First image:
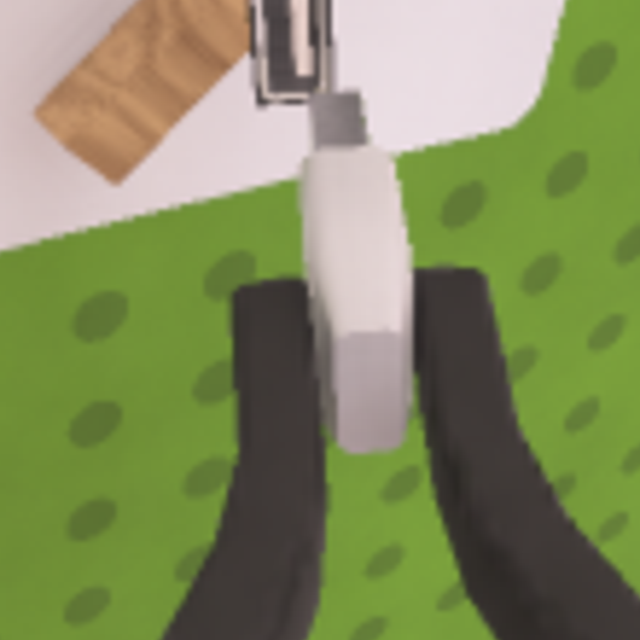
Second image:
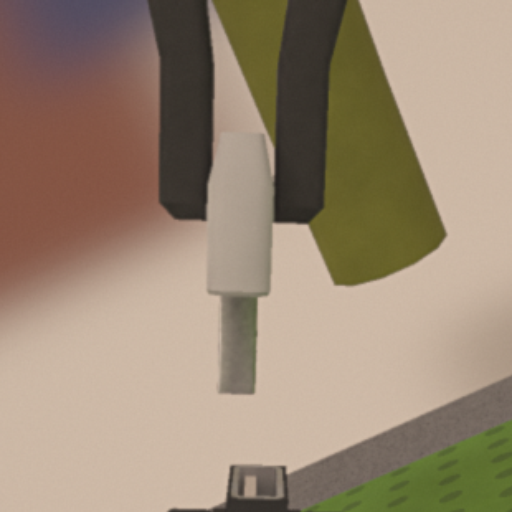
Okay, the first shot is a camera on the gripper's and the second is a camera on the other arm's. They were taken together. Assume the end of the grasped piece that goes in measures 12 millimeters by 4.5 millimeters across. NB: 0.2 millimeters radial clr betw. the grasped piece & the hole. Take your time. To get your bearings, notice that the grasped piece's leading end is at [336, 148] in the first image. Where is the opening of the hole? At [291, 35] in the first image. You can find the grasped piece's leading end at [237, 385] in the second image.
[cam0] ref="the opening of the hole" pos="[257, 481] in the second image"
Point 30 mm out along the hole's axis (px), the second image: [264, 234]
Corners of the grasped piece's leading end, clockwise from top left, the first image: [307, 92], [360, 88], [364, 201], [313, 205]
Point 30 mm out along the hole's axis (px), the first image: [317, 248]
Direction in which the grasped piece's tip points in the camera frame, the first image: [-0.04, -0.72, 0.69]
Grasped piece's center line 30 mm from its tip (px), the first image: [369, 391]
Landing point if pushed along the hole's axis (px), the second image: [235, 470]
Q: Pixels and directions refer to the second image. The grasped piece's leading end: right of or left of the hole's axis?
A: Left
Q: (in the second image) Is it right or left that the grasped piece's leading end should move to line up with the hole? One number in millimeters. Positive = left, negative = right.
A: -2.8
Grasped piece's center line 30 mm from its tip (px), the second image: [243, 137]
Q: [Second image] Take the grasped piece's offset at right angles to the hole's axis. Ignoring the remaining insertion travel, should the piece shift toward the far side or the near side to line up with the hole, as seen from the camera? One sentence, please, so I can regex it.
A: It should shift toward the near side.
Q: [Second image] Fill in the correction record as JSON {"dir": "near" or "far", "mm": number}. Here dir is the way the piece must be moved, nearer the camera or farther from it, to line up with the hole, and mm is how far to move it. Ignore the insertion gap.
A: {"dir": "near", "mm": 4.7}
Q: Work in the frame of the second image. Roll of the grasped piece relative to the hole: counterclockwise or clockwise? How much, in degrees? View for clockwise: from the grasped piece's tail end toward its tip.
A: 0°
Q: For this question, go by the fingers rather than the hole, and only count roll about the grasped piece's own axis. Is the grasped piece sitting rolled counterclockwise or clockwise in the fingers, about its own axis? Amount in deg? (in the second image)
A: 0°
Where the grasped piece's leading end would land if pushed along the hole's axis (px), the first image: [326, 76]
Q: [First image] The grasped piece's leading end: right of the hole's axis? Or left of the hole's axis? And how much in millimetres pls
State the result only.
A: Right, 2.6 mm
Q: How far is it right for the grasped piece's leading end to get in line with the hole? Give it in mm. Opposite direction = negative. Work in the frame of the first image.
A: -2.6
